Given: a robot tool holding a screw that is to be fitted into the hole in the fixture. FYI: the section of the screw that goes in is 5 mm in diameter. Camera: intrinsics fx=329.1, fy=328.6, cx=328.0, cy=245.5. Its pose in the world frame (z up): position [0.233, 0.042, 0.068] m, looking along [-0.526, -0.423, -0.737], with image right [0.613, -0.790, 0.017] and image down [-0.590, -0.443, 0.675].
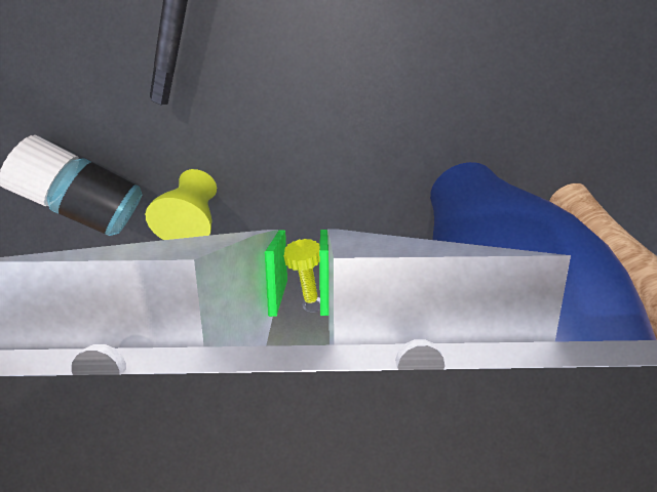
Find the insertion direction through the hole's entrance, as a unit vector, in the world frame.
[-0.79, -0.61, 0.00]
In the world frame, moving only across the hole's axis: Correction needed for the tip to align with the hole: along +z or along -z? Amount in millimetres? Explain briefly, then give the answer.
Move right ≈ 0.5 mm, along [0.61, -0.79, -0.06]
Move farther from the camera ≈ 5.6 mm, along [-0.04, 0.05, -1.00]
z: 0.5 × -0.06 + 5.6 × -1.0 = -5.6 mm
Answer: -z, 5.6 mm
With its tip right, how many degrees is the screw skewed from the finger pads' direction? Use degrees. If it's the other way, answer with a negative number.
6
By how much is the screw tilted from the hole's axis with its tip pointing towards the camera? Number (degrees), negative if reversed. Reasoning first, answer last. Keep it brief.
If it were straight, the screw would be seen about 39° from end-on
It's seen about 47° from end-on
Its tail end leans 47 - 39 = 8° farther from the camera, so its tip points closer to the camera
Answer: 8
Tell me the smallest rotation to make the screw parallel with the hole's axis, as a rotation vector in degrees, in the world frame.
[5, -6, -6]
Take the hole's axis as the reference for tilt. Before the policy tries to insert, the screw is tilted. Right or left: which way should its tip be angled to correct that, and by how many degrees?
Left, 6 degrees
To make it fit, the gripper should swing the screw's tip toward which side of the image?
Left
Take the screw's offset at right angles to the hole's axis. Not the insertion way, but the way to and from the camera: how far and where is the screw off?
5.6 mm too close to the camera
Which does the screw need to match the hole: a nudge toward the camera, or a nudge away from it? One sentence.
It needs a nudge away from the camera.
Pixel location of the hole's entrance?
(312, 304)
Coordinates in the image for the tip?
(311, 298)
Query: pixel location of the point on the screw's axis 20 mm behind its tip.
(302, 253)
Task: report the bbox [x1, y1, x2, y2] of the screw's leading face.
[304, 293, 317, 303]
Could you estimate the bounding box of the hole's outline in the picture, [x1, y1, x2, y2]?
[305, 298, 320, 310]
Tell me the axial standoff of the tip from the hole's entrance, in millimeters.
10.5 mm
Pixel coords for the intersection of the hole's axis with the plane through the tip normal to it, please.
(311, 286)
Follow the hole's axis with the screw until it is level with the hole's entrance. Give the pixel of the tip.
(312, 316)
